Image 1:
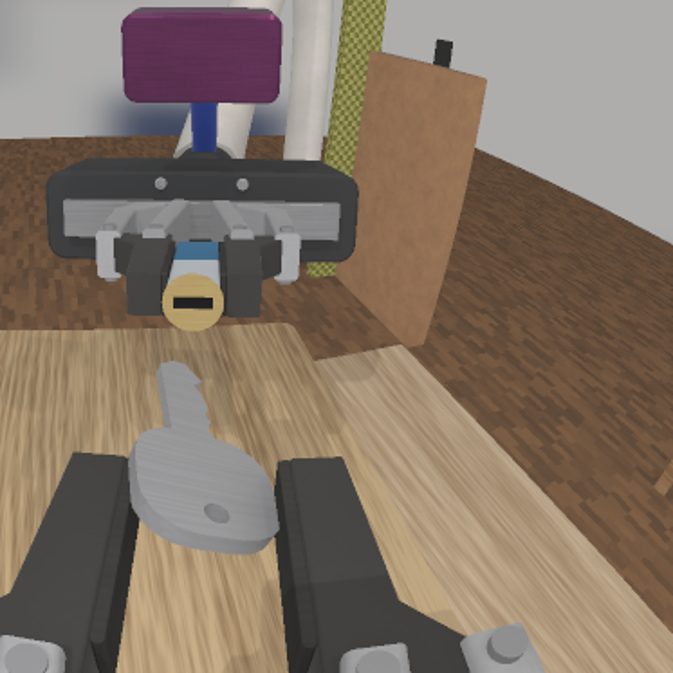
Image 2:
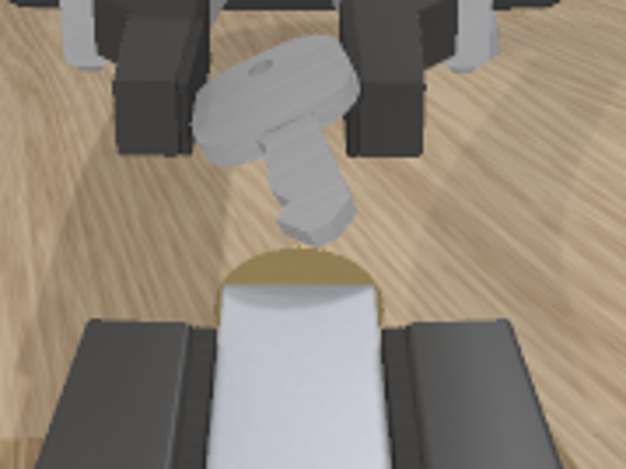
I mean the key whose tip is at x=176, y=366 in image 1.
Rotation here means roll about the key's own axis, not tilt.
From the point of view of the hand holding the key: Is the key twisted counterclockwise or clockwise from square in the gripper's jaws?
Clockwise
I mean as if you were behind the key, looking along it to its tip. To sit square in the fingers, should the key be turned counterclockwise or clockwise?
Counterclockwise
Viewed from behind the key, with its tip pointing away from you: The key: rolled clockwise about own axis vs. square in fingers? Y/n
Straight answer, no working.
Yes
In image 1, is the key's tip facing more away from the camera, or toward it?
Away
